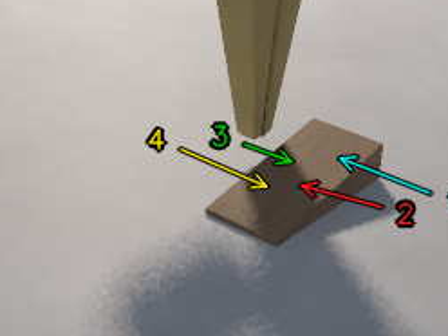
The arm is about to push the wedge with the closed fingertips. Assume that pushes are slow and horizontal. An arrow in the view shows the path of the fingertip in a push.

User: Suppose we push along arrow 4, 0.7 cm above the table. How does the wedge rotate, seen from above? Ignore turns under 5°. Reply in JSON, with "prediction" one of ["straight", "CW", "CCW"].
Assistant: {"prediction": "CCW"}
